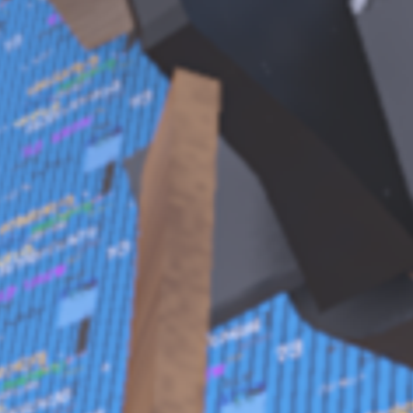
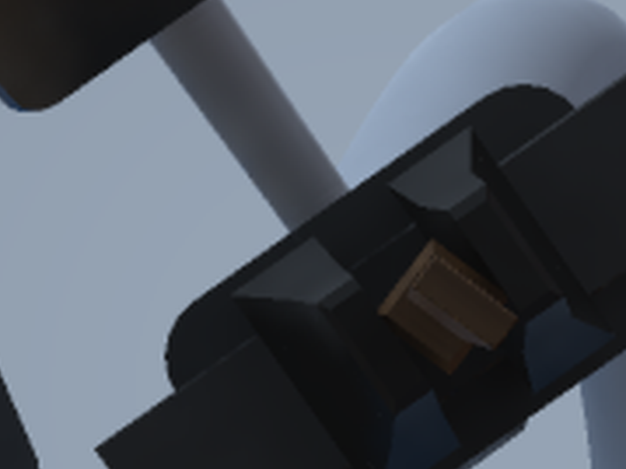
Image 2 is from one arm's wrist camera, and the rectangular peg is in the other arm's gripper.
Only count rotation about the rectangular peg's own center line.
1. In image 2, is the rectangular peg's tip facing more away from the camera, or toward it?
Toward
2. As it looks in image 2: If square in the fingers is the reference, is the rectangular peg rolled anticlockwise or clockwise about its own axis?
Anticlockwise
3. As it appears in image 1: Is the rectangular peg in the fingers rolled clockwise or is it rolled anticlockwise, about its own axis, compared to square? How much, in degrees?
18 degrees clockwise
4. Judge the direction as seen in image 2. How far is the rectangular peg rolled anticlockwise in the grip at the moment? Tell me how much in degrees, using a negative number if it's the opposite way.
18
